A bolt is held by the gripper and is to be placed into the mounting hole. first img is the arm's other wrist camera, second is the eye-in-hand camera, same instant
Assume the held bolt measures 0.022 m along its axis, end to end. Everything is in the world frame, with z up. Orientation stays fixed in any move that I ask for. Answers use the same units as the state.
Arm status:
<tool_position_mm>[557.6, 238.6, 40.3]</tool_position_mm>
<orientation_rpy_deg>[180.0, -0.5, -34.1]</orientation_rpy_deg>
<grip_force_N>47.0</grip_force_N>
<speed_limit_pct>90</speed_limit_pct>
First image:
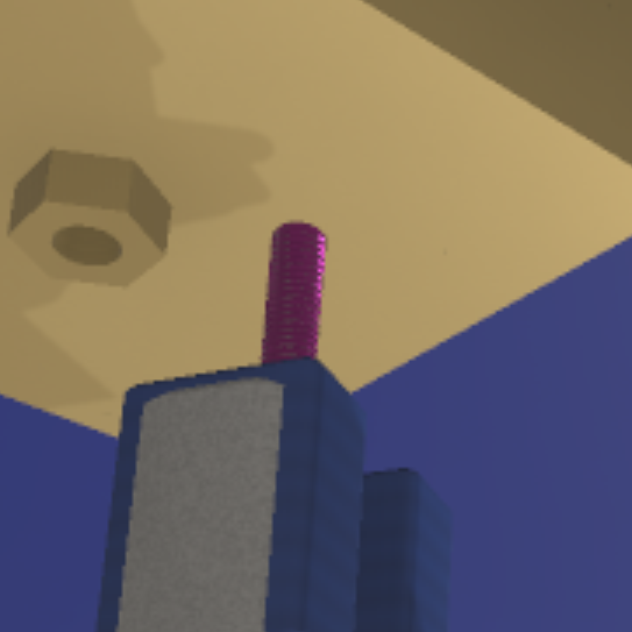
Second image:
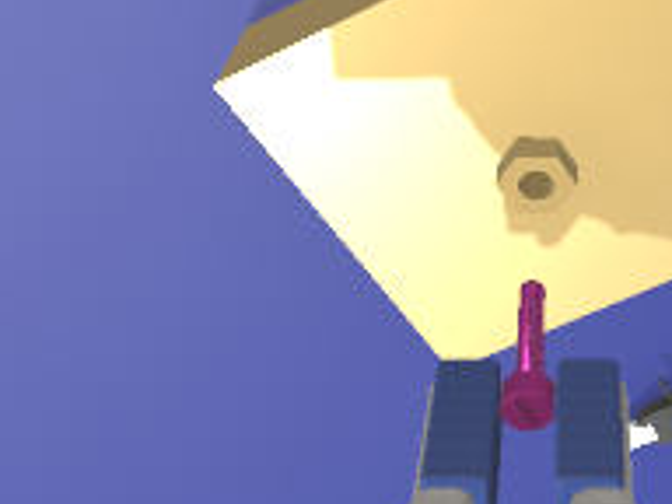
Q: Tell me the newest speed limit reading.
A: 90%
